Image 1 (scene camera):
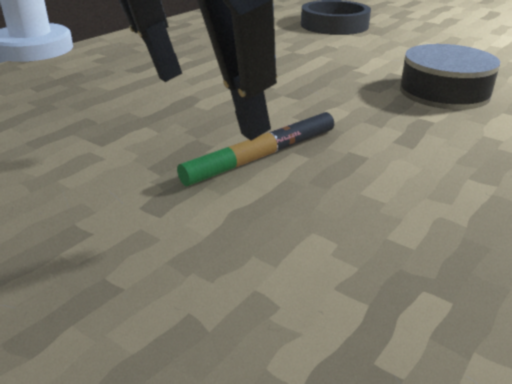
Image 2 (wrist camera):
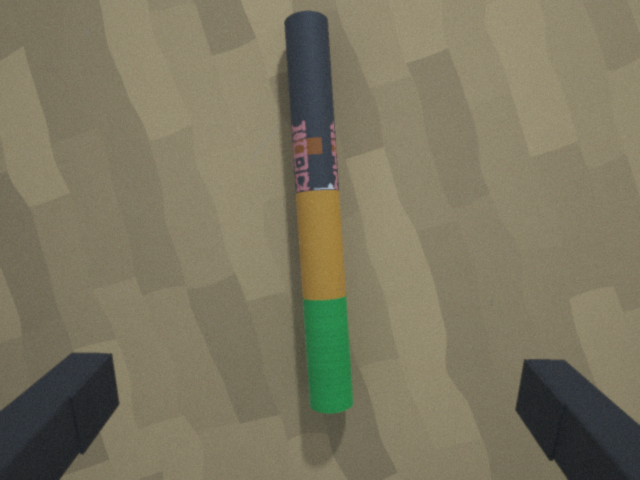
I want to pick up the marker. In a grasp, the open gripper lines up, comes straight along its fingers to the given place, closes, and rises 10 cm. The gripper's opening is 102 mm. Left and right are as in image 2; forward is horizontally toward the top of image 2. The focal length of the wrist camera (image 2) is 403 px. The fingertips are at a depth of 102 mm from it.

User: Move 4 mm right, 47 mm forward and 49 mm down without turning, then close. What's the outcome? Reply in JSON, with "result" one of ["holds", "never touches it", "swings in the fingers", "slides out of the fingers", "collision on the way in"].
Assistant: {"result": "holds"}

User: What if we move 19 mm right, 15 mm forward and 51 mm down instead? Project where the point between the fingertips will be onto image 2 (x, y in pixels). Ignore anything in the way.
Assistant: [368, 294]
